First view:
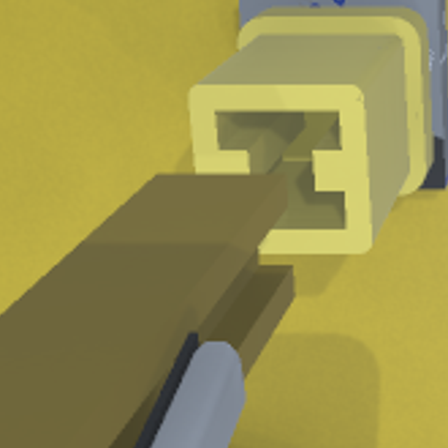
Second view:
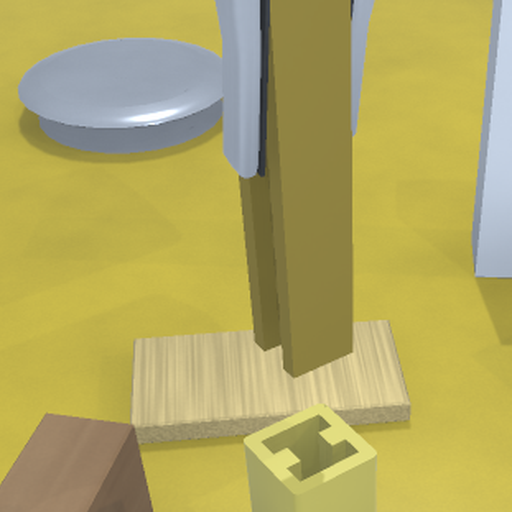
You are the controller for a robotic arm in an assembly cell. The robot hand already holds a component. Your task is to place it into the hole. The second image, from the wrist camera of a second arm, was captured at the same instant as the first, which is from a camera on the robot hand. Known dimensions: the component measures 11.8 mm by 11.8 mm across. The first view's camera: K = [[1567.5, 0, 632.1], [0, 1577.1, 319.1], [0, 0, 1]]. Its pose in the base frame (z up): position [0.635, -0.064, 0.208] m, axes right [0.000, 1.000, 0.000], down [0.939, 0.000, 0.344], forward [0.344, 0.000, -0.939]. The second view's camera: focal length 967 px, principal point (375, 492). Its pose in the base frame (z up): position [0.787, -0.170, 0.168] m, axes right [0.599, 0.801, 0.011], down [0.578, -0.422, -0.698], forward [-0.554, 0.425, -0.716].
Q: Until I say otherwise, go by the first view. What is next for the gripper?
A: It's lined up and straight, so push it straight in.
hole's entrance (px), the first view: (281, 170)
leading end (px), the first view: (227, 236)
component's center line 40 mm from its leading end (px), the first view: (84, 409)
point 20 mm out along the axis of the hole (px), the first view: (236, 225)
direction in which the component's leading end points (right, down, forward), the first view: [0.00, -0.34, 0.94]
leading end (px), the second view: (303, 347)
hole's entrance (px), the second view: (309, 446)
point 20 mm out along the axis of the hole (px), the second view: (305, 359)
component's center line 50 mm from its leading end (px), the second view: (287, 35)
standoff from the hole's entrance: 23 mm
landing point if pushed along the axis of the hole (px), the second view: (309, 447)
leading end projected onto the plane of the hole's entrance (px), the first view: (279, 172)

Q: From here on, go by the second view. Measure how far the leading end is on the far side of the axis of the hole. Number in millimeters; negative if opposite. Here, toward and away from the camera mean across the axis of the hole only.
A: 0
